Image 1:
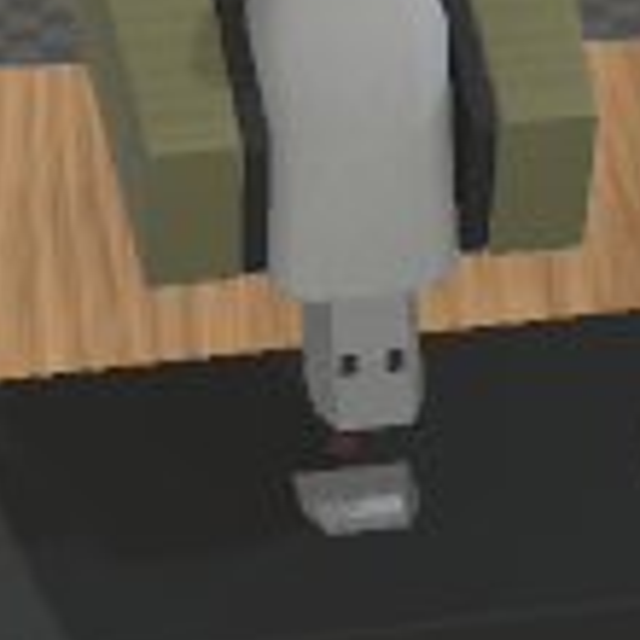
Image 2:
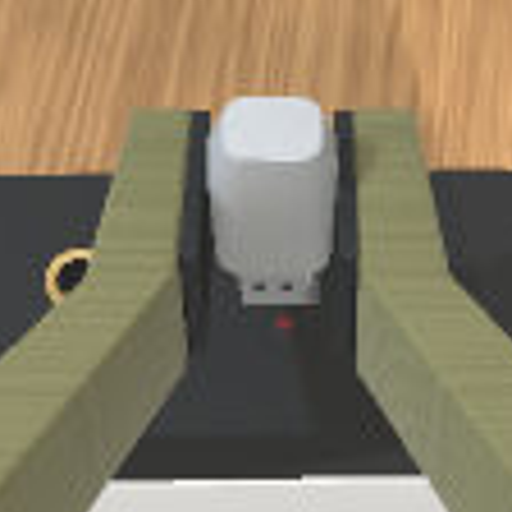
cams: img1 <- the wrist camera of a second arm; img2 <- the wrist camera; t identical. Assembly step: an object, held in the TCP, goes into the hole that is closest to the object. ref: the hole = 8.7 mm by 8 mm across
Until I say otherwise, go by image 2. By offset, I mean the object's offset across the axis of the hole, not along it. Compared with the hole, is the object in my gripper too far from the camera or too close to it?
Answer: It's too close to the camera.
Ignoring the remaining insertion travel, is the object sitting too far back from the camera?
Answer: No.
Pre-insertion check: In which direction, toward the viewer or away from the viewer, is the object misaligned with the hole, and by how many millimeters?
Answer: Toward the viewer, 3 mm
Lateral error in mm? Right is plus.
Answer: -1 mm
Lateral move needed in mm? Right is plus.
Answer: 1 mm
